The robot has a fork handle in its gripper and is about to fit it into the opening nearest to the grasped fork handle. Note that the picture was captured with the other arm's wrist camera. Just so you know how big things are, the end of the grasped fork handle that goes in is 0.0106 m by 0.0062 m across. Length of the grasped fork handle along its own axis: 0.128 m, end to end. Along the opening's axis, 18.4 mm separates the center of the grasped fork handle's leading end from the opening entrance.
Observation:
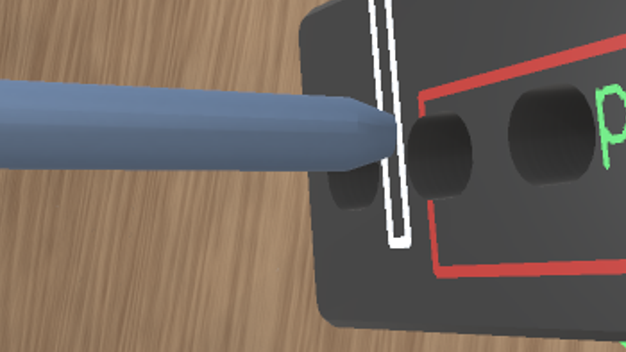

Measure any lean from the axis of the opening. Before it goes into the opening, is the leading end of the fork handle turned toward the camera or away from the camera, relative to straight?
toward

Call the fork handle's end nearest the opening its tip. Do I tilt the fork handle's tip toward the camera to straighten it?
No.

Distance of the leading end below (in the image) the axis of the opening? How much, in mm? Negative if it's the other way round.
-1.3

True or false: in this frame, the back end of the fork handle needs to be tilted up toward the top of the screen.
False

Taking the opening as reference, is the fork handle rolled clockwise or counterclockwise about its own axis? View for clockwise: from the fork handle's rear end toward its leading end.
Clockwise

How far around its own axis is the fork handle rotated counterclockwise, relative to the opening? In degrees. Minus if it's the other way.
-6
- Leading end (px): (385, 136)
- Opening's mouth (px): (549, 135)
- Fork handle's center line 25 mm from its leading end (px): (50, 126)
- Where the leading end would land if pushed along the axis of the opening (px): (549, 122)
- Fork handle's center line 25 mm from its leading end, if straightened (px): (58, 163)
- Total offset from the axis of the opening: 1.3 mm
